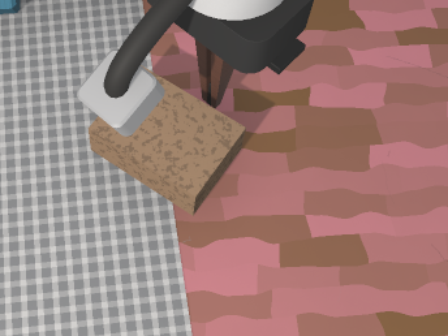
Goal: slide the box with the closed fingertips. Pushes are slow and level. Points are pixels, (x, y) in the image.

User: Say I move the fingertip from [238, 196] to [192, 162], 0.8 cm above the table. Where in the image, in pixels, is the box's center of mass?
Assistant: [166, 138]

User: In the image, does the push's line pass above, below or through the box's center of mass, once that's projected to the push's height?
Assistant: Through it

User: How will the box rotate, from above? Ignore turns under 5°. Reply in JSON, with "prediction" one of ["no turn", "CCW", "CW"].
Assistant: {"prediction": "no turn"}
